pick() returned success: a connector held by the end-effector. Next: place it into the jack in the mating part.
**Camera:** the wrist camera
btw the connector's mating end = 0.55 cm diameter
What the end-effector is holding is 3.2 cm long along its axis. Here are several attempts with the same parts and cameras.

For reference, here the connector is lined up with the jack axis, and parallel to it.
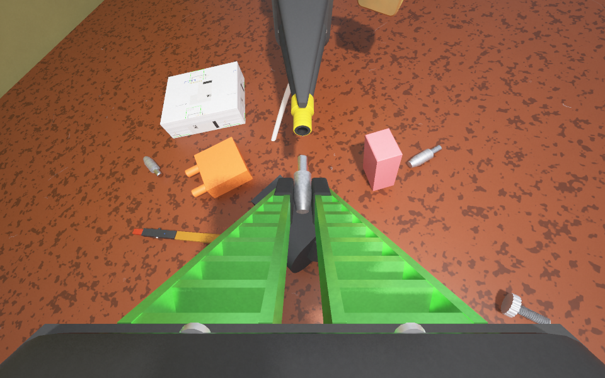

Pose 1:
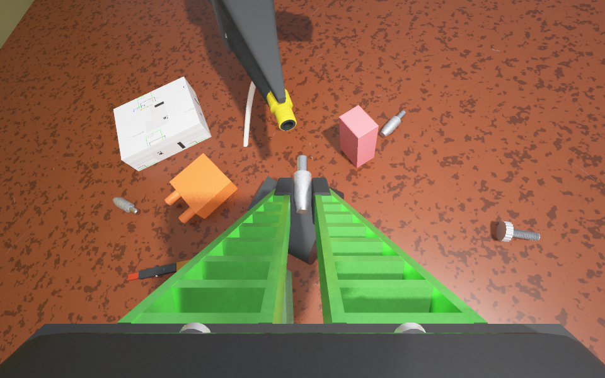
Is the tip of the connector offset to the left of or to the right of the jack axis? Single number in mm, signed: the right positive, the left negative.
+1.5
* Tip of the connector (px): (302, 156)
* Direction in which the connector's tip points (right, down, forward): [0.00, -0.90, 0.43]
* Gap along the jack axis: 22.6 mm

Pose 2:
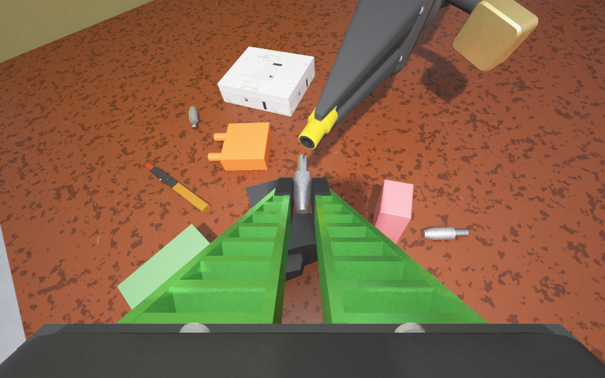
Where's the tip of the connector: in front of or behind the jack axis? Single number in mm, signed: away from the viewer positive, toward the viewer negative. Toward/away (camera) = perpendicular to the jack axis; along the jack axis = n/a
+8.3
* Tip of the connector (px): (302, 156)
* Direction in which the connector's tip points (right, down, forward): [0.00, -0.90, 0.43]
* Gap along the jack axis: 3.7 mm

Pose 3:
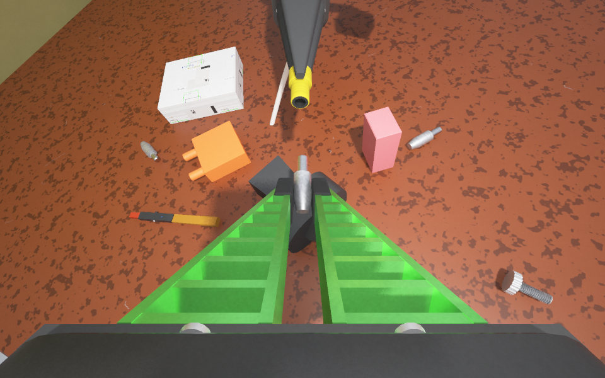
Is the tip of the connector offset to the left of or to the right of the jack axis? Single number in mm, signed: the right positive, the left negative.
+1.4
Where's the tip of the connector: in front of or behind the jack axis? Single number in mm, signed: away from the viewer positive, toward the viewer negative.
+8.9
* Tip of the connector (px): (302, 156)
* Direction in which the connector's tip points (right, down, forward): [0.00, -0.90, 0.43]
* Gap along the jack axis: 29.9 mm

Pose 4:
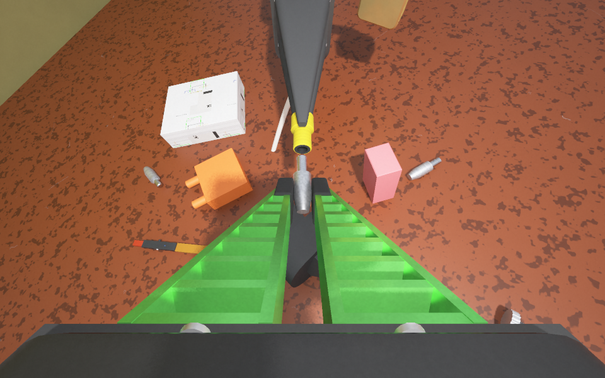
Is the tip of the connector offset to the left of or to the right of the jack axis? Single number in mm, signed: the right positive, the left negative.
-0.3
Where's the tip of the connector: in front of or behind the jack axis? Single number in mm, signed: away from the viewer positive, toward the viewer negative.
-5.4
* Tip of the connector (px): (301, 156)
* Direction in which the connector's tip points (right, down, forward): [-0.02, -0.91, 0.42]
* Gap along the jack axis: 8.1 mm
